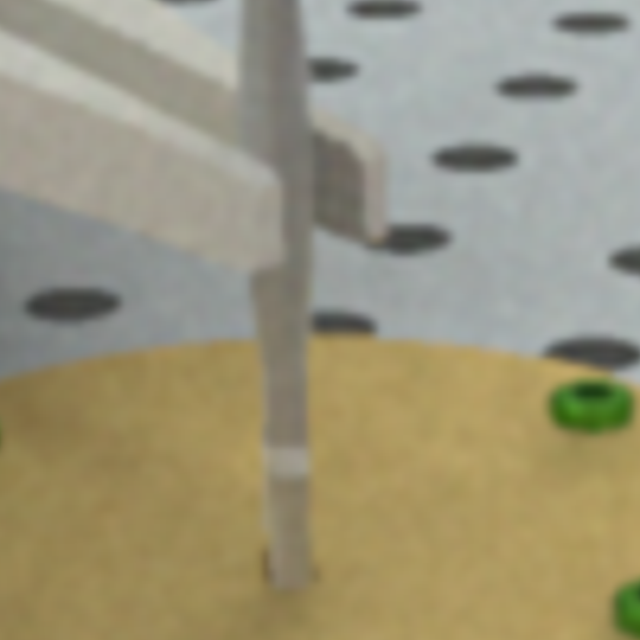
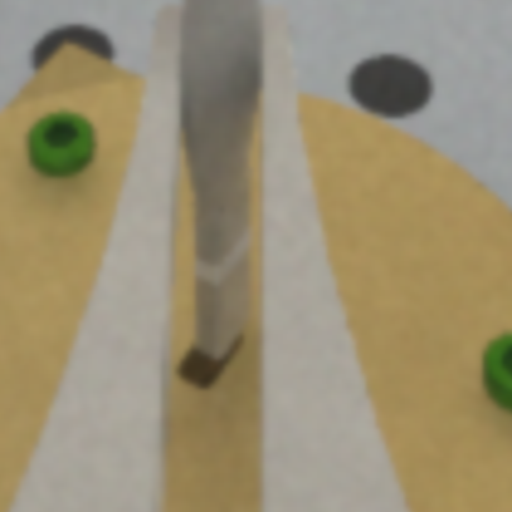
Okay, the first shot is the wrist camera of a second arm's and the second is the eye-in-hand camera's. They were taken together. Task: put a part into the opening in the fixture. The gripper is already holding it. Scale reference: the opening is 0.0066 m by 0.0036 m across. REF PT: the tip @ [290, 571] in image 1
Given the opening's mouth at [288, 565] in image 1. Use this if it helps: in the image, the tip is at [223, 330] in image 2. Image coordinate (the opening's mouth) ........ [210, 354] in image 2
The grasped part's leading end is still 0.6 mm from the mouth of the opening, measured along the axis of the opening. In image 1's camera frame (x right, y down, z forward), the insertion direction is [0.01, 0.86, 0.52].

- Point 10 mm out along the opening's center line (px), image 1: [284, 431]
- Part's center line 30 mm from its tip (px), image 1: [275, 145]
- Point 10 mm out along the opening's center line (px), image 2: [209, 263]
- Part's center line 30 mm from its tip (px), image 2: [221, 47]
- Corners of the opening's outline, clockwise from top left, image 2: [213, 316], [248, 335], [207, 393], [171, 373]
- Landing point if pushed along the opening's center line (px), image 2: [223, 335]
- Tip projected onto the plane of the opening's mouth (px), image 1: [291, 579]

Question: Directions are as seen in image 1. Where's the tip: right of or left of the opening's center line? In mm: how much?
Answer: Right, 0.1 mm

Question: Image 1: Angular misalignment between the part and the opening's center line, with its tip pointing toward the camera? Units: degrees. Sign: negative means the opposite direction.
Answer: 0

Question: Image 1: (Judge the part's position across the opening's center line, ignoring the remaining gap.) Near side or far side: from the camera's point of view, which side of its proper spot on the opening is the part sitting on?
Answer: Near side

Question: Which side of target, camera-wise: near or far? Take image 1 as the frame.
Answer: Near.

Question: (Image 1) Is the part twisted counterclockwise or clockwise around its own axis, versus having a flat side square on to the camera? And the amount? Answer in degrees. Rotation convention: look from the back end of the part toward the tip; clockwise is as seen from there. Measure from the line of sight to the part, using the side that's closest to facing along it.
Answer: Unclear from this view: probably between 7° clockwise and 29° counterclockwise. A closer look or another angle would help.

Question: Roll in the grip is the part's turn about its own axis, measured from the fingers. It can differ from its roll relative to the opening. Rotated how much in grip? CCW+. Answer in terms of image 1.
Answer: -30°

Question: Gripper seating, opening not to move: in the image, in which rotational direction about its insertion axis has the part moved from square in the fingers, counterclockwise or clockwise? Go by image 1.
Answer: Clockwise

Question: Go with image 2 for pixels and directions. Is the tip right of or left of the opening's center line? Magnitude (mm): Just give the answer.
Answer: Right, 1.1 mm
